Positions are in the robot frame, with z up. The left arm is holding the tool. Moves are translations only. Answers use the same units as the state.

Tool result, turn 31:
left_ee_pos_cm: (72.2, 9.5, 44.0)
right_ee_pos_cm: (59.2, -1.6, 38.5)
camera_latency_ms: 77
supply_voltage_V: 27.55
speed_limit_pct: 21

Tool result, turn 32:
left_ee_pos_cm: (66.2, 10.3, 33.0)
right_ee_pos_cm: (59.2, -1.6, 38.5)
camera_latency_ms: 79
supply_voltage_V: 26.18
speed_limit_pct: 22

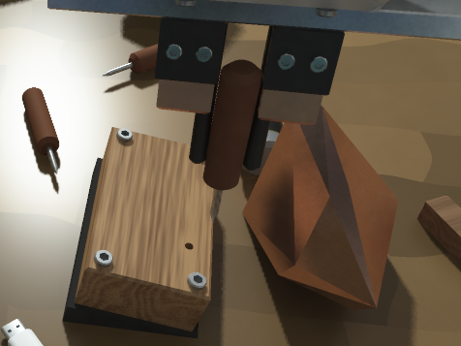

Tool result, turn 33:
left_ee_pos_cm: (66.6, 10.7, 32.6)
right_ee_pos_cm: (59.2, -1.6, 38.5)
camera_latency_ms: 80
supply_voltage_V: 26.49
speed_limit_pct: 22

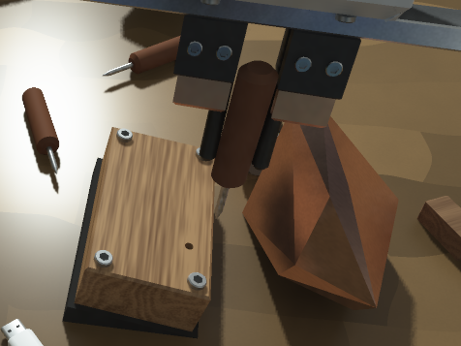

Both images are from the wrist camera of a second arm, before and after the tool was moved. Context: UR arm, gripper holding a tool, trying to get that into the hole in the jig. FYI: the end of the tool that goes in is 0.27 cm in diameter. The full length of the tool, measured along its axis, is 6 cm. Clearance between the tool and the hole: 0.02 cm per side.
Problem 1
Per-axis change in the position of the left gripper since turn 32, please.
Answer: (0.4, 0.4, -0.4)
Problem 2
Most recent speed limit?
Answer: 22%
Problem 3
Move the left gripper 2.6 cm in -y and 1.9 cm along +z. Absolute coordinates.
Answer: (66.6, 8.1, 34.5)
